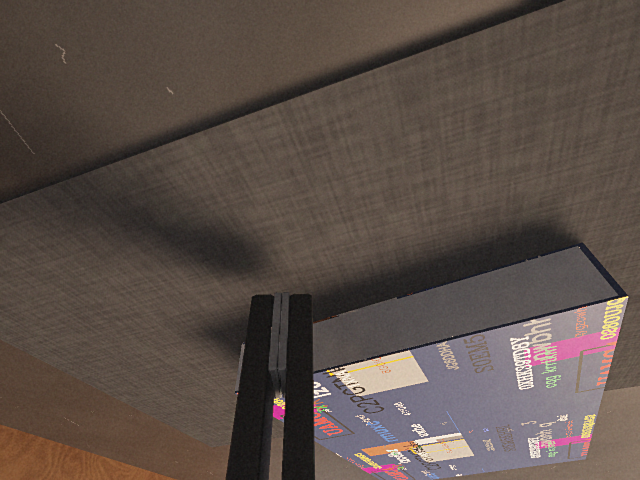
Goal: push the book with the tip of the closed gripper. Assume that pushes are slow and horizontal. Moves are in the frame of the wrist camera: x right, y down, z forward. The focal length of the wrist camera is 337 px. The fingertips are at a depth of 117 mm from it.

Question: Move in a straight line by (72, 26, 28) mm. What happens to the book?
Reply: It slides, and turns clockwise by about 15° (seen from above).
